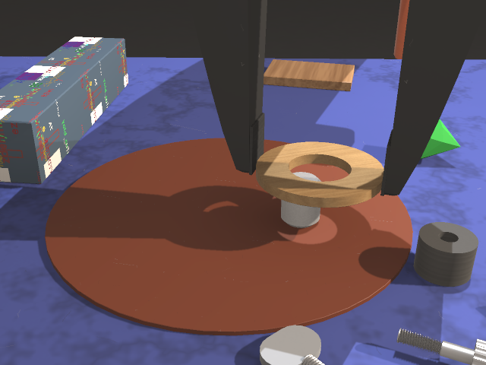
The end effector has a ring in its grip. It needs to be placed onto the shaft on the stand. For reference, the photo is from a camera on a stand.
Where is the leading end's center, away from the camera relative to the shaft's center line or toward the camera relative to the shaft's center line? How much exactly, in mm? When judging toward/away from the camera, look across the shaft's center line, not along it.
0.1 mm toward
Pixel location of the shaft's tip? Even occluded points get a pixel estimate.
(302, 178)
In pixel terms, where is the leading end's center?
(319, 176)
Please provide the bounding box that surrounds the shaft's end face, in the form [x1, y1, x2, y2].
[287, 172, 317, 186]
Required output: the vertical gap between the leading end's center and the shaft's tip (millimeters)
1.6
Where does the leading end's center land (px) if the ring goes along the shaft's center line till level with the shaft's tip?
(318, 180)
